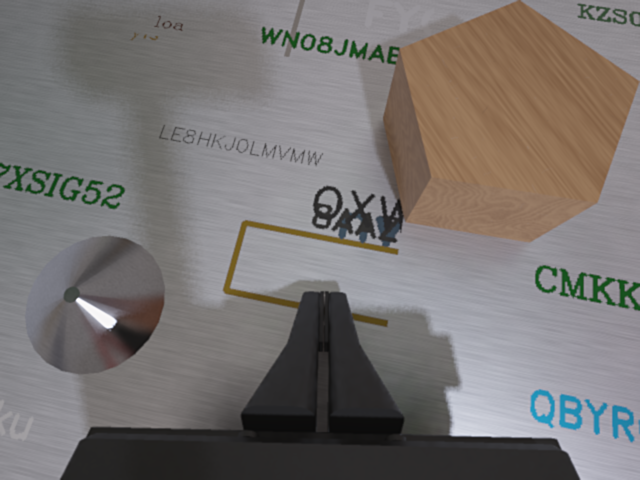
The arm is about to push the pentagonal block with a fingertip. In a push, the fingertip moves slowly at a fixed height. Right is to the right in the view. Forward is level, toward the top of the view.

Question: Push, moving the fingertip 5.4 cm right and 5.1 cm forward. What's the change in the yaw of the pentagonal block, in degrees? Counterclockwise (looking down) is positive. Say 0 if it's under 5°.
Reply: 0

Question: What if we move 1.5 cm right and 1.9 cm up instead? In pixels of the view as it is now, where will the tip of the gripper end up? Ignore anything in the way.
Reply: (371, 285)

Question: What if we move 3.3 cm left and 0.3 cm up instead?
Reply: (234, 294)

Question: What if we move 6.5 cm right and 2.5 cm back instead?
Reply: (506, 365)
